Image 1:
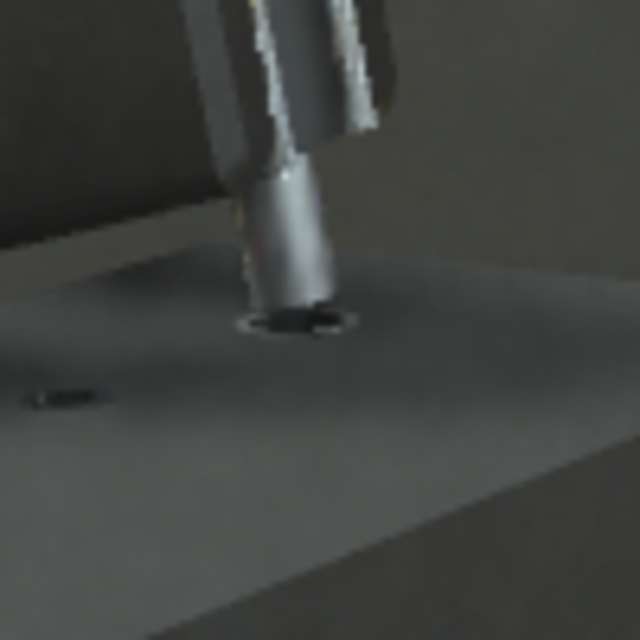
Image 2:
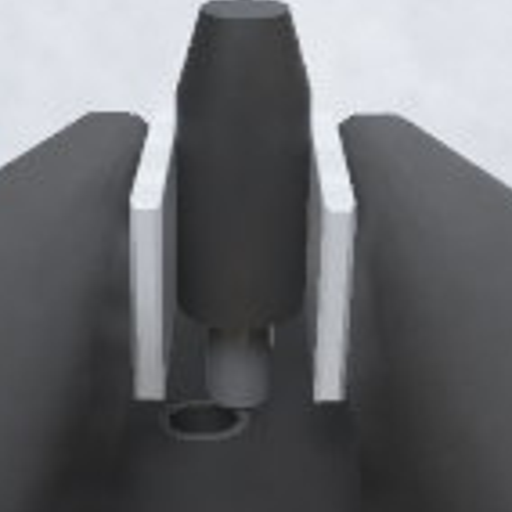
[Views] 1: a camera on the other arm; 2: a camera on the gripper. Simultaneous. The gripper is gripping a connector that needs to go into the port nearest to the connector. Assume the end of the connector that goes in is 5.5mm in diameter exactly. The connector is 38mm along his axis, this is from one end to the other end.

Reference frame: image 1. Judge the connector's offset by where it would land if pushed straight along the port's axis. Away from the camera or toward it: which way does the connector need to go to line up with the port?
away

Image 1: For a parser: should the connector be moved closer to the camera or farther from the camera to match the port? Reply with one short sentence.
It should be moved farther from the camera.

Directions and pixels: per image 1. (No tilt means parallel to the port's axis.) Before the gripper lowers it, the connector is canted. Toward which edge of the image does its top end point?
Left
